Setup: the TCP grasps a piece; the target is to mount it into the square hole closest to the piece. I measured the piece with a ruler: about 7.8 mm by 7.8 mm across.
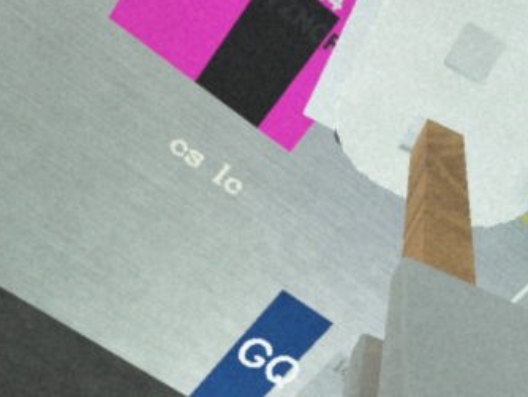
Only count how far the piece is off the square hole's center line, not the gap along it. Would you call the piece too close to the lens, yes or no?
Yes

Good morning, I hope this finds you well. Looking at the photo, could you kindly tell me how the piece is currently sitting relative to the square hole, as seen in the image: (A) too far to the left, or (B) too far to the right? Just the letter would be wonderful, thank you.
B

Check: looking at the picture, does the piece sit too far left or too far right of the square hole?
Too far right
